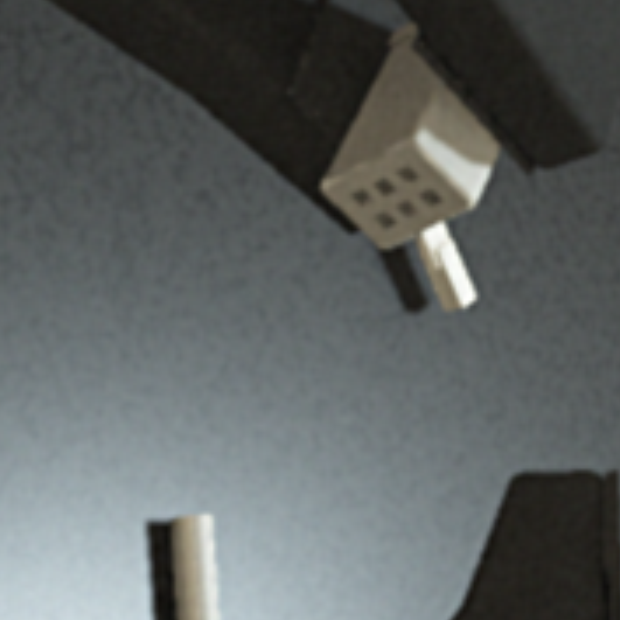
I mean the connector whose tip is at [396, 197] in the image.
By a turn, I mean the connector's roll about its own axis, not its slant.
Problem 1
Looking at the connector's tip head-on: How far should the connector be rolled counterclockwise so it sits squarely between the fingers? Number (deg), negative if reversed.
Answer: -8

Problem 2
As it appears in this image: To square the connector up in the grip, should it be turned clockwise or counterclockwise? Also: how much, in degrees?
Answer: Clockwise, 8 degrees
